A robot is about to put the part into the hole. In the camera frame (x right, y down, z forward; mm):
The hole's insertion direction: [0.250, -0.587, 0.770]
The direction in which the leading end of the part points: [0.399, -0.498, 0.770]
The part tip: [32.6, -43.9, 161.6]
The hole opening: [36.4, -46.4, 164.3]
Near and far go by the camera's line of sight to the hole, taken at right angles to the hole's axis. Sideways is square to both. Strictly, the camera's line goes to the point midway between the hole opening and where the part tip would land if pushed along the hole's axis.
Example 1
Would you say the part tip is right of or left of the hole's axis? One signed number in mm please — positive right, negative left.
-2.7
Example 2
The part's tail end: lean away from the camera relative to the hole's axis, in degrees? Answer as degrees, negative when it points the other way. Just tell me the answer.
-3
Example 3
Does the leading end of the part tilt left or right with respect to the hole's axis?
Right
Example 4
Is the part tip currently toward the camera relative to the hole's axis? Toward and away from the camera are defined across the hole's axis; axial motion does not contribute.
No
